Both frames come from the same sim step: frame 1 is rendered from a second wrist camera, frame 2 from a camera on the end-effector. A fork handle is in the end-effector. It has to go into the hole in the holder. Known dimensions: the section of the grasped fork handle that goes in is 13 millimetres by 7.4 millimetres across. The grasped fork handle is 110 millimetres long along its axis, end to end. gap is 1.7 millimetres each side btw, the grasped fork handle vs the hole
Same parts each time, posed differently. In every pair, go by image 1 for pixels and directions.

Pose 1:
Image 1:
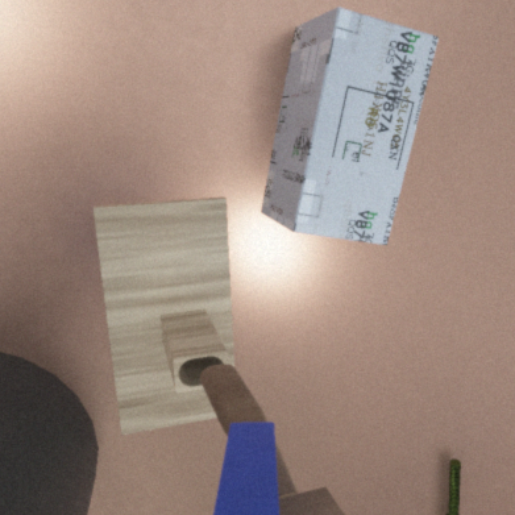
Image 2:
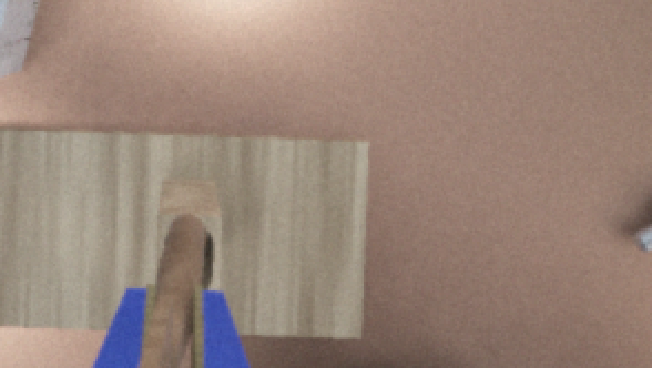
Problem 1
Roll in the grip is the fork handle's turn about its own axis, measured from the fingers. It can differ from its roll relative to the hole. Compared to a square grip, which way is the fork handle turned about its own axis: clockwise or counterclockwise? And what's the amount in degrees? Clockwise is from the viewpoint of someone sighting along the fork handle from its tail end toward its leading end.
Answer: 0 degrees

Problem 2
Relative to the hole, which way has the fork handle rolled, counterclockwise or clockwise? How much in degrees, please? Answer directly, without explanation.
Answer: 0 degrees

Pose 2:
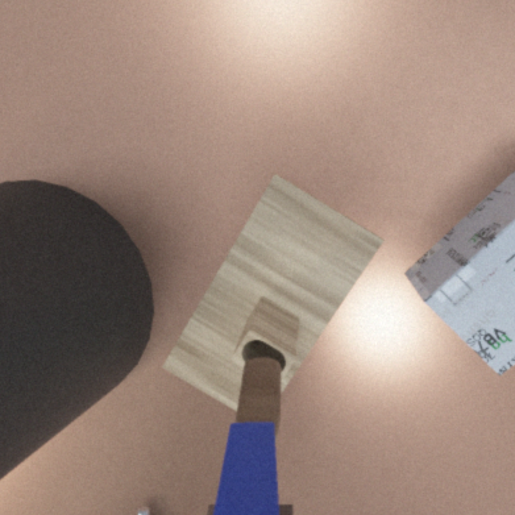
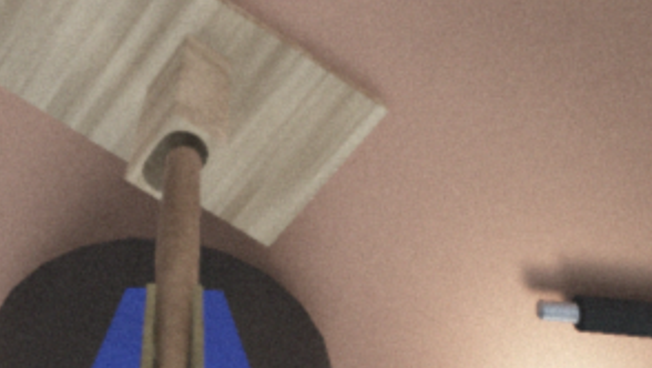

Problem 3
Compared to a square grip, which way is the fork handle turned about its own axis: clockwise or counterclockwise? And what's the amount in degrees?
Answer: 0 degrees

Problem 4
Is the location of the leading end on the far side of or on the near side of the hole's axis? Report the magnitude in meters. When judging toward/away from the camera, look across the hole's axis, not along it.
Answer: Far side, 0.0018 m

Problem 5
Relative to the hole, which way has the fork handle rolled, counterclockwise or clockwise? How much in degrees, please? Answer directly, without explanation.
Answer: Counterclockwise, 32 degrees

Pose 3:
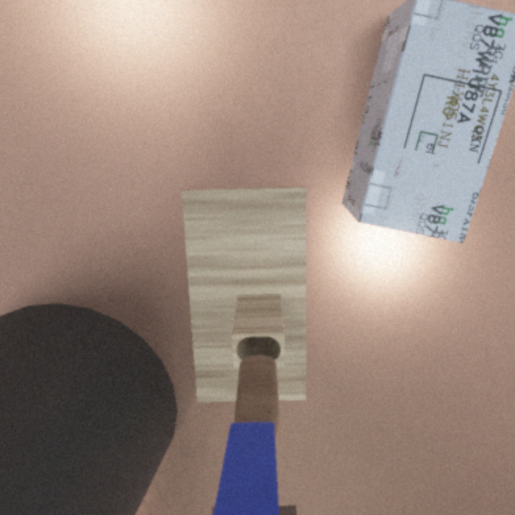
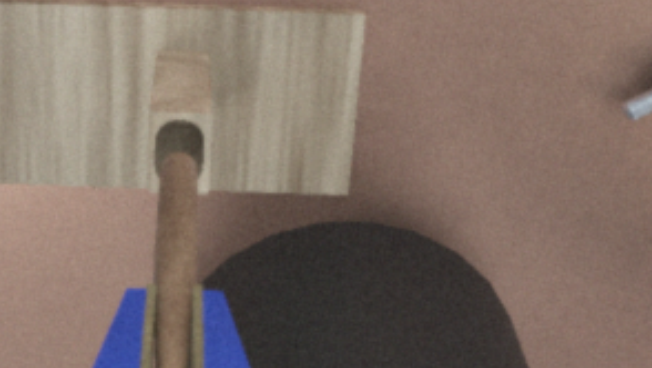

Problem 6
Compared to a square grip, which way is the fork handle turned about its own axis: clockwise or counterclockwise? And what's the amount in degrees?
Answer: 0 degrees

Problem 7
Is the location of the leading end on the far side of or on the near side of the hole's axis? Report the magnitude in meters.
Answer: 0.0000 m

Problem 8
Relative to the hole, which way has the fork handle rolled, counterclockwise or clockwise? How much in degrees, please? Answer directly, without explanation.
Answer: 0 degrees
